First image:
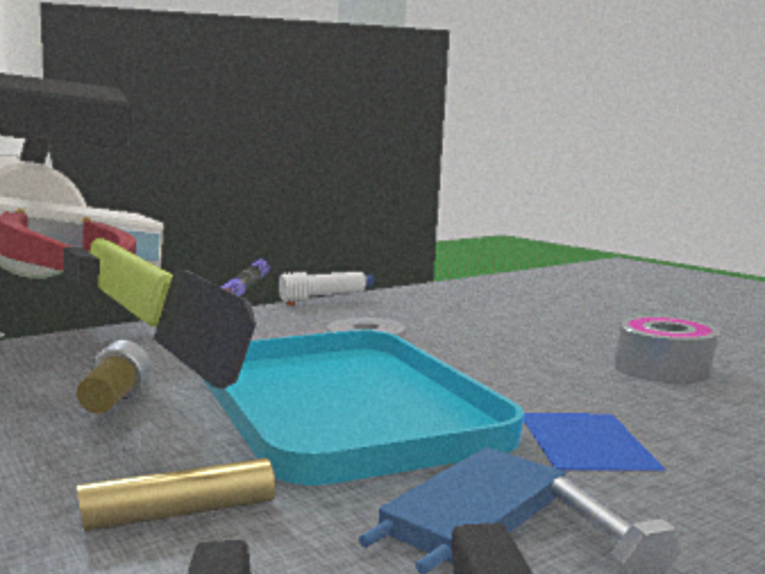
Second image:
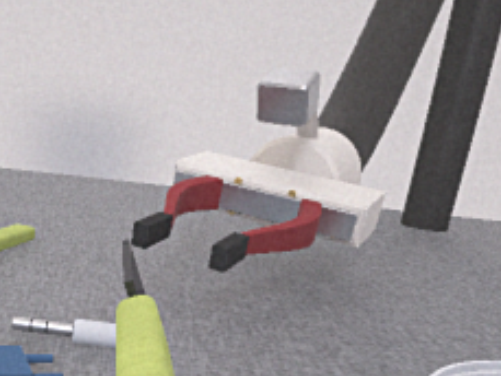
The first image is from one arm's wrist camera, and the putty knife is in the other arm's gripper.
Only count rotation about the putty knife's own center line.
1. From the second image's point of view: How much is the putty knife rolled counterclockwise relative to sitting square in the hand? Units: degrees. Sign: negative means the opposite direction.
12

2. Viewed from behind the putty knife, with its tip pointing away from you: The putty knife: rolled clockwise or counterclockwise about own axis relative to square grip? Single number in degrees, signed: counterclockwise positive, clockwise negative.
12
